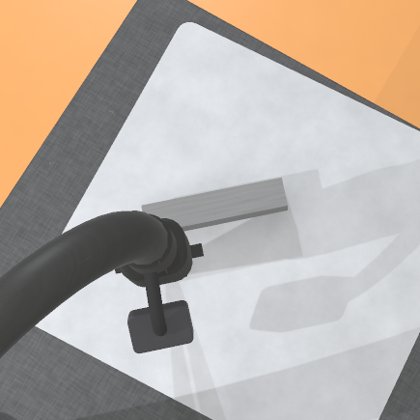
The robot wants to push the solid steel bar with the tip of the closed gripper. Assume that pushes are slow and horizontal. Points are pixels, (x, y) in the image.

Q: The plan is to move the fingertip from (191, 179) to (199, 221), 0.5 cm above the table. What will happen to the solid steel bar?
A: It slides, and turns counterclockwise by about 25° (seen from above).
